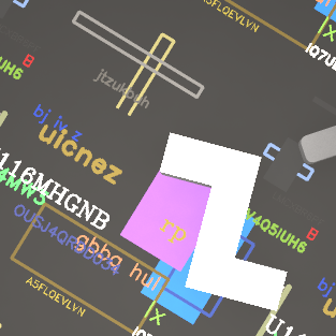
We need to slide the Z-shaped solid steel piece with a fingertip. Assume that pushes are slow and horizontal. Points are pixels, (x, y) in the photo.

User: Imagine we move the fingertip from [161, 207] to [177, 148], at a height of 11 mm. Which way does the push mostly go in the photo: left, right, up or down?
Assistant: up

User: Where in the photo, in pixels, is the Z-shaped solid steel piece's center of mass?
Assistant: [222, 222]

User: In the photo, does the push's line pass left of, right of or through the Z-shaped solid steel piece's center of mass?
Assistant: Left of it

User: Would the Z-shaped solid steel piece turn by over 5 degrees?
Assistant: Yes.
